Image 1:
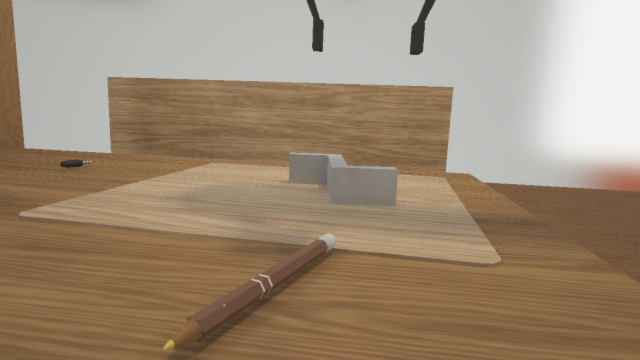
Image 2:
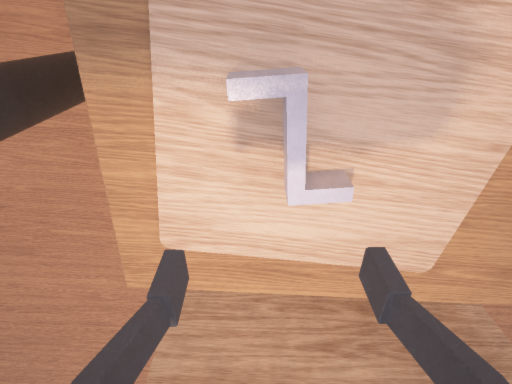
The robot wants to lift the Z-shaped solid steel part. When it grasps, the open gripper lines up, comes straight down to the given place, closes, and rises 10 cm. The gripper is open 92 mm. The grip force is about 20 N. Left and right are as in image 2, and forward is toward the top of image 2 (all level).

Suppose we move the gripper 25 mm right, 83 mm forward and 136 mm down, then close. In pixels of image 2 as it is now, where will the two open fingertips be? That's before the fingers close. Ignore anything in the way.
[239, 61] and [355, 60]

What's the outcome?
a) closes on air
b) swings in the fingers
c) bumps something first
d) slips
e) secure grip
c

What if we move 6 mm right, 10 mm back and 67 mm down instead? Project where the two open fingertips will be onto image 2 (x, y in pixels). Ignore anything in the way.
[215, 208] and [337, 206]

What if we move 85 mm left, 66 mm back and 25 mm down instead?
[87, 305] and [214, 303]
